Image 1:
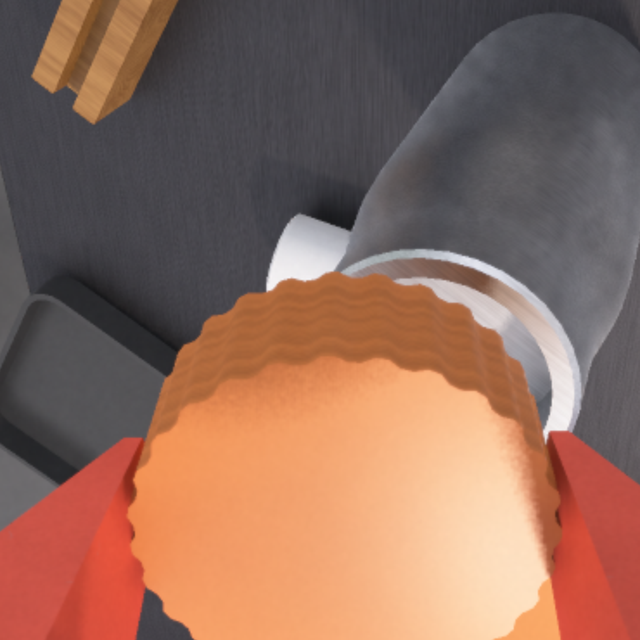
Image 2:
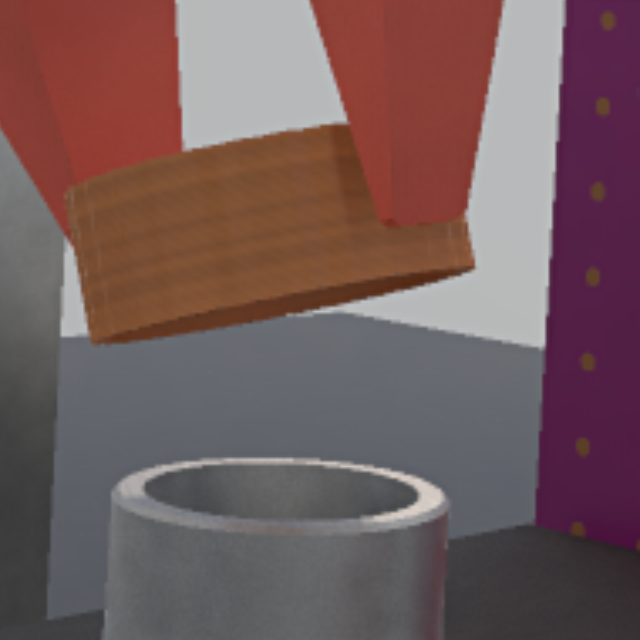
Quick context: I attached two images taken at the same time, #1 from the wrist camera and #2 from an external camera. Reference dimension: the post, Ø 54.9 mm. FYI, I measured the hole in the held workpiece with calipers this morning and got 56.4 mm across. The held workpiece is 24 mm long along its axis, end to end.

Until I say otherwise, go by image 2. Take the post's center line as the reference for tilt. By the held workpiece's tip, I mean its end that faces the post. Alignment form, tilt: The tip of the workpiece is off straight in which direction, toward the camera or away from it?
The tip is off straight by 11.0° toward the camera.
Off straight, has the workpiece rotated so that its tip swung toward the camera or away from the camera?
Toward the camera
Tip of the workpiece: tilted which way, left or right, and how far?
13.6° to the right
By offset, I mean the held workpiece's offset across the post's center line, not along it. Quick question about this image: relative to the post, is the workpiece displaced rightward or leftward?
It's displaced leftward.
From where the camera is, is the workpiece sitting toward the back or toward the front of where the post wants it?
front
